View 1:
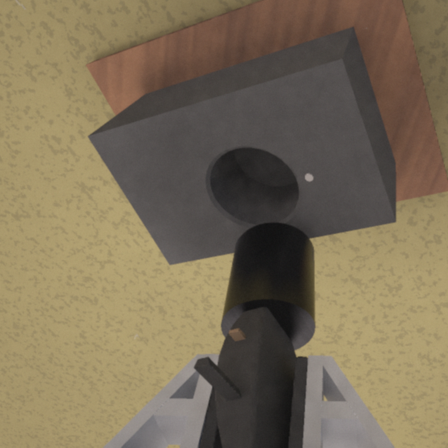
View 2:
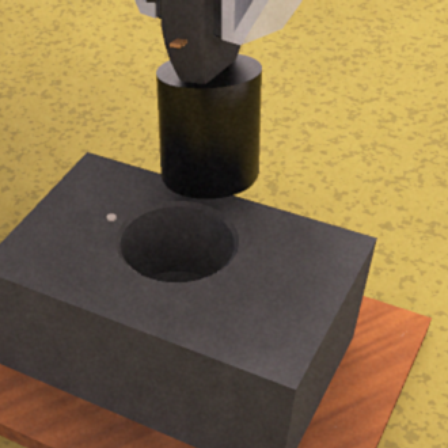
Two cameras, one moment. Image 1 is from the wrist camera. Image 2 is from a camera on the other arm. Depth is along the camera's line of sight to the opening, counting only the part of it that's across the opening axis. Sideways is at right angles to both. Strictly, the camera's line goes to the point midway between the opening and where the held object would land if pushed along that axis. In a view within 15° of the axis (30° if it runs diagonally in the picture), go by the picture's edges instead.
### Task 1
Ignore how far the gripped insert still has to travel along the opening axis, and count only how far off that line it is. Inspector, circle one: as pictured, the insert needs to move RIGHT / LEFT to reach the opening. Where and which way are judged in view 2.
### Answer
Left

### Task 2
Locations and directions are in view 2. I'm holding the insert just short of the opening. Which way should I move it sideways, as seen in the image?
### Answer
Left.

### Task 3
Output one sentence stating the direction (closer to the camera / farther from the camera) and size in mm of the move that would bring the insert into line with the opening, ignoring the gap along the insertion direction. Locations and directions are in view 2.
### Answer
Move it 15 mm closer to the camera.

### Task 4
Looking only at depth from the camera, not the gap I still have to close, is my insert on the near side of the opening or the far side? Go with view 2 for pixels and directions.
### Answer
It's on the far side.

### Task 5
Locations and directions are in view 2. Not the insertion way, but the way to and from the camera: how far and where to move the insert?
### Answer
15 mm closer to the camera

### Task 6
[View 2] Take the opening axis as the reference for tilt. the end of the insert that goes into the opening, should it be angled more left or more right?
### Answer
left

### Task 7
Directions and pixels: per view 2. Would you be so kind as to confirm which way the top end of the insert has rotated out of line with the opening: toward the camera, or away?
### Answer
Away

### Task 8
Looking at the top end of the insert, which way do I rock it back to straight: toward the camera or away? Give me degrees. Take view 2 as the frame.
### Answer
Toward the camera, 11°
